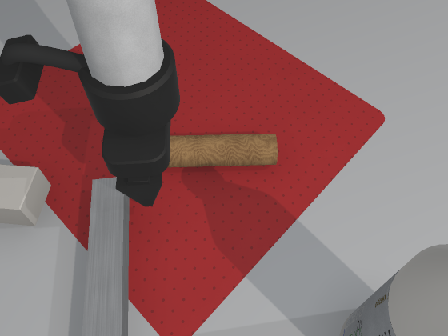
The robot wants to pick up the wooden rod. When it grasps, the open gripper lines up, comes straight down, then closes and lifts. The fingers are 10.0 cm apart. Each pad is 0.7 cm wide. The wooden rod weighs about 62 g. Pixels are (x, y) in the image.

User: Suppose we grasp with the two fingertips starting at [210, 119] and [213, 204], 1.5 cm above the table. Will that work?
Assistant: Yes.
